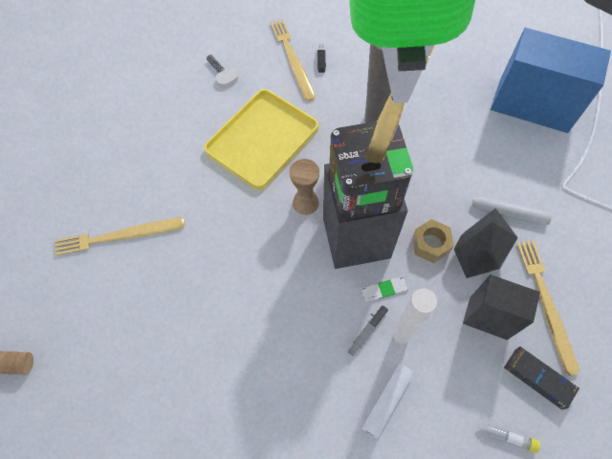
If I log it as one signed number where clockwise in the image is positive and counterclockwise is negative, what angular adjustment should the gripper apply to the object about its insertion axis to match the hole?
-13°

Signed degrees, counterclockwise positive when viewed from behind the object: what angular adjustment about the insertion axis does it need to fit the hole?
+13

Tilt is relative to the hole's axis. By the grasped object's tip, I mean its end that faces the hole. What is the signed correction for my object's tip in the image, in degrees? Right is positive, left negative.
6°
